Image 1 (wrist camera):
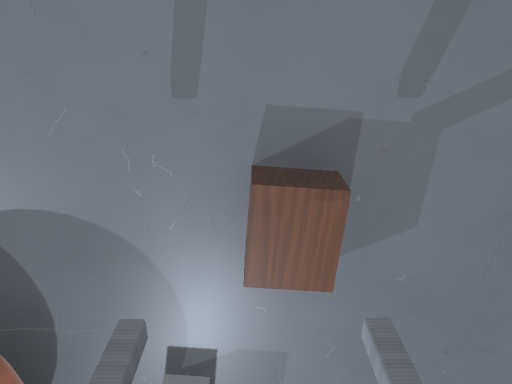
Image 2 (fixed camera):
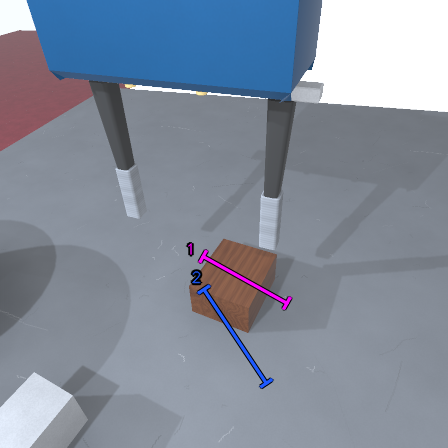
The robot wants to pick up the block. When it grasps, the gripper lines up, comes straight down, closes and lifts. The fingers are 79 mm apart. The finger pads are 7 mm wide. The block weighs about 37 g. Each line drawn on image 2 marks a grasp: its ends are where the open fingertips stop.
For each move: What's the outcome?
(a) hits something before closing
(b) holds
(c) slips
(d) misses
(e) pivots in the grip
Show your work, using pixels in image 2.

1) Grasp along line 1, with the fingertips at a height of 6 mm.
Open fingertips: (203, 256) and (286, 303)
Way in: clear.
The fingers overlap it by 21 mm from their tips.
Width at the pads: 45 mm
Once gripped, the pads press on it about 10° from head-on.
Weight: about 37 g
Center of mass: (235, 282), 12 mm horizontally from the middle of where it's gripped
The pads can hold that.
Answer: b
